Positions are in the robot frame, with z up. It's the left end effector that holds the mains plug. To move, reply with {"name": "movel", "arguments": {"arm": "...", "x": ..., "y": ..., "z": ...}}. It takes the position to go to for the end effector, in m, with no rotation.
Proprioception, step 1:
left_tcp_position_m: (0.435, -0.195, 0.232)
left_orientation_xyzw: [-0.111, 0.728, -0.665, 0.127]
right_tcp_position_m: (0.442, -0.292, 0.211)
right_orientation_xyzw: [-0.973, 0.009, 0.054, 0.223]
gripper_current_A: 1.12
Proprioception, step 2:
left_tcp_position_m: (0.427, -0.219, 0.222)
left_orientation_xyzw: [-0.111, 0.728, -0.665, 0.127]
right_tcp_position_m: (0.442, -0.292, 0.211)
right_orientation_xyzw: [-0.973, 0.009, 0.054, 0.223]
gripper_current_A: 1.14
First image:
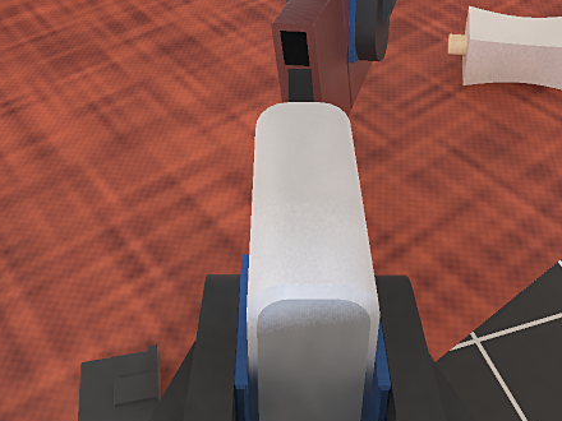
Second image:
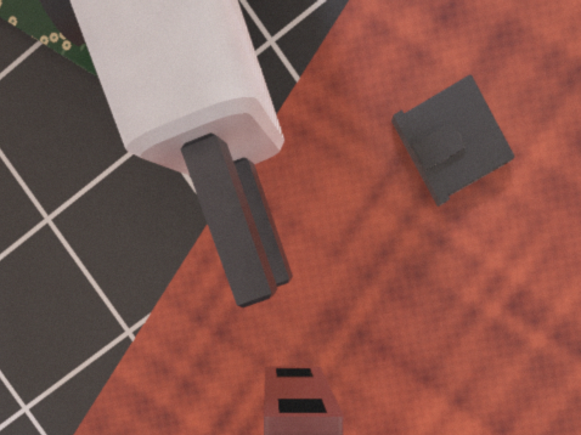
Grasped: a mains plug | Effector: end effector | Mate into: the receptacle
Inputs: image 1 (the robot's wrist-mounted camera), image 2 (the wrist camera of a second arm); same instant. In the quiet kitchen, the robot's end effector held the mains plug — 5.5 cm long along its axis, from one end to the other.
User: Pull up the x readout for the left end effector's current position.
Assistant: 0.427
